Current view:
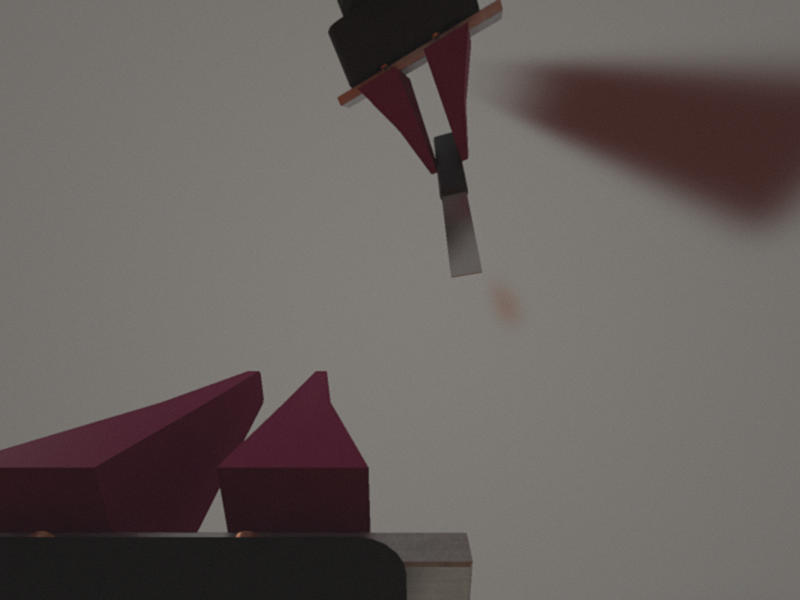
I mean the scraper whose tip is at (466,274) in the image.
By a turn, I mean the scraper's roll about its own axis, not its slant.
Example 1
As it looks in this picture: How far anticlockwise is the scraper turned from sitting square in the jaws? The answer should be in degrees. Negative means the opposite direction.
-11.8
